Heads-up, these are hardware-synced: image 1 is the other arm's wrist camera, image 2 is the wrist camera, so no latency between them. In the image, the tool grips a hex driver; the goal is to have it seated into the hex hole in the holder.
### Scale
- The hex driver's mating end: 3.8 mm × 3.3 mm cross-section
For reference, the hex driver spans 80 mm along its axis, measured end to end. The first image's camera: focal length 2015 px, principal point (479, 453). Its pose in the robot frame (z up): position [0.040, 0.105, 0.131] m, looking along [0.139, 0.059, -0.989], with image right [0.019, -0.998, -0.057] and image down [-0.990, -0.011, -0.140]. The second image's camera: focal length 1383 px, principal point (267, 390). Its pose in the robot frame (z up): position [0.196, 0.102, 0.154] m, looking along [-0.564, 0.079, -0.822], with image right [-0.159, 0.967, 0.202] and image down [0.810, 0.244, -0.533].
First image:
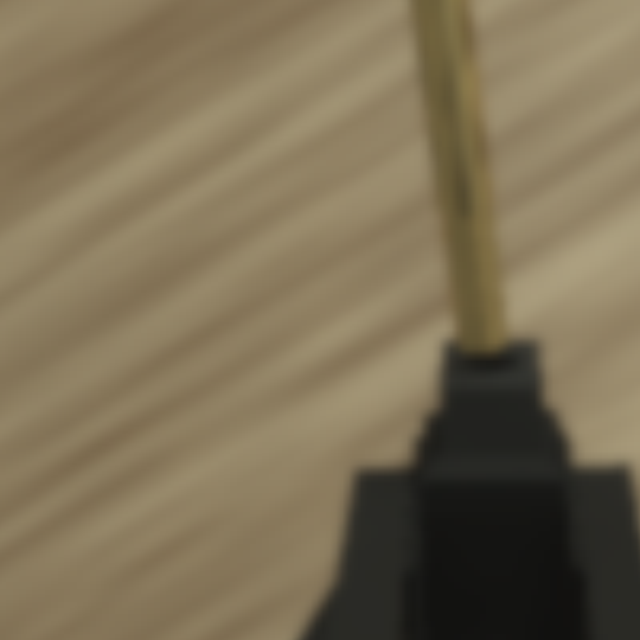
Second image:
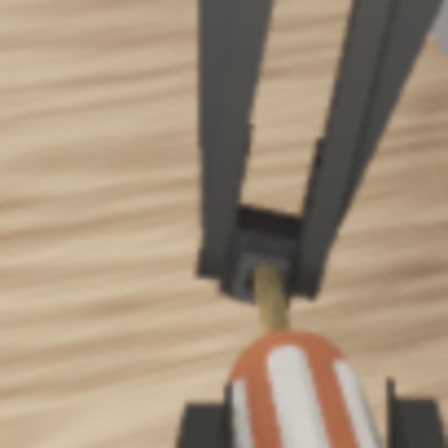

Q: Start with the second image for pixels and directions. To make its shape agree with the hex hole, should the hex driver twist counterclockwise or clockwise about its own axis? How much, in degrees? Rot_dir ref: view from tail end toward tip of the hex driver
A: Can't tell exactly from this view: probably between 25° clockwise and 16° counterclockwise. A closer look or another angle would help.

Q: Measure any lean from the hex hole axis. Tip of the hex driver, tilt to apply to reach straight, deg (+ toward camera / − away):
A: -2°

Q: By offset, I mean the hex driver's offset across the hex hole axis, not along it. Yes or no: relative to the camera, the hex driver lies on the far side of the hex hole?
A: No

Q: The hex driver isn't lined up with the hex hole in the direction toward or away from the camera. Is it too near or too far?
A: Too near

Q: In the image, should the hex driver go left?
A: Yes

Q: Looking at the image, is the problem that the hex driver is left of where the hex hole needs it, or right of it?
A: It's right of it.
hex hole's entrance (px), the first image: (490, 358)
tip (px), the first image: (483, 345)
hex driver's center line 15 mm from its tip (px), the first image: (456, 135)
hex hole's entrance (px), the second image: (259, 282)
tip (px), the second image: (264, 275)
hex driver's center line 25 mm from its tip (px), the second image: (279, 339)
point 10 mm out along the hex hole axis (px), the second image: (257, 303)
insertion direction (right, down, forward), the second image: [0.02, -0.37, 0.93]
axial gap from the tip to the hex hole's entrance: 1.7 mm
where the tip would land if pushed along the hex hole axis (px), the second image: (265, 272)
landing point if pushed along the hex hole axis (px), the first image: (483, 368)

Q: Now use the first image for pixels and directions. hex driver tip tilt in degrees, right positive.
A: 6

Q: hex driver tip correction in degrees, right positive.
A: -6
